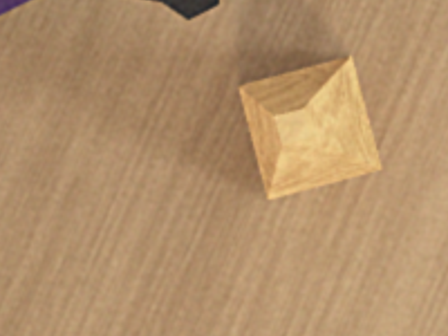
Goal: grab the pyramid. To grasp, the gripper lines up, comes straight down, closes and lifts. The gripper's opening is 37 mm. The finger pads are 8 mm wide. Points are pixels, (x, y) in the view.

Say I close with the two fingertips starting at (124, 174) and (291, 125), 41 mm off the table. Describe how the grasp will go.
A finger hits the pyramid on the way in.
